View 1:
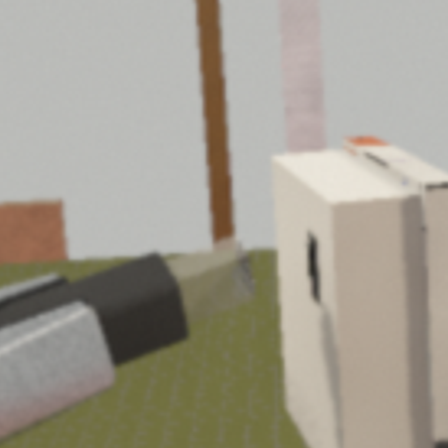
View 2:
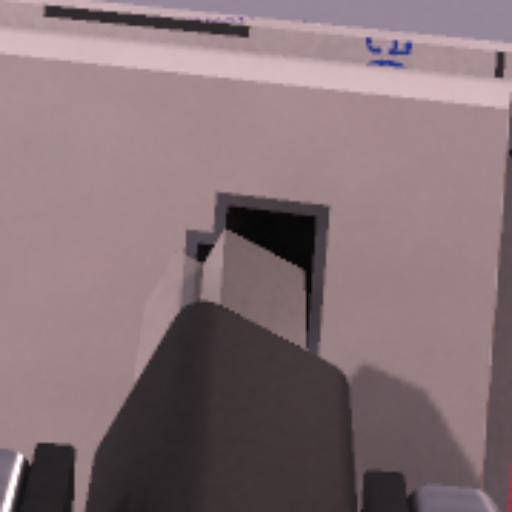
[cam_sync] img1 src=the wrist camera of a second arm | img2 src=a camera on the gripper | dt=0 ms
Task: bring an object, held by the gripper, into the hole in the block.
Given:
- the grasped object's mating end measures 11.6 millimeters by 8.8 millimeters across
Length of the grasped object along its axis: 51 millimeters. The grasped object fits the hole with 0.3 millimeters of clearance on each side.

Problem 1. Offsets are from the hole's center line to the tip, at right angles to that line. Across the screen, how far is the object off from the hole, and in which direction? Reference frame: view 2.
1.0 mm to the left

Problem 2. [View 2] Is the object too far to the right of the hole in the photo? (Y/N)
N

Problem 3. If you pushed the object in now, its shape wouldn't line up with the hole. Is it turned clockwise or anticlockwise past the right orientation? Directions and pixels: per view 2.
It's turned clockwise past it.

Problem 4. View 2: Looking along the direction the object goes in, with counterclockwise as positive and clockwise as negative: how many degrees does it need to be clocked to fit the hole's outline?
25°

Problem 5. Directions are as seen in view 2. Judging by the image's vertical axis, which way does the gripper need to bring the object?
Down

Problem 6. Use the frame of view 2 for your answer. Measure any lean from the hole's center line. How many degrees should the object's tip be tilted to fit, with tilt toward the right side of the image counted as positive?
8°

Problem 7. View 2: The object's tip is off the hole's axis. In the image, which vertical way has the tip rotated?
Up

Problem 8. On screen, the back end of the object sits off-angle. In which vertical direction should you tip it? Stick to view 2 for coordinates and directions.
Up
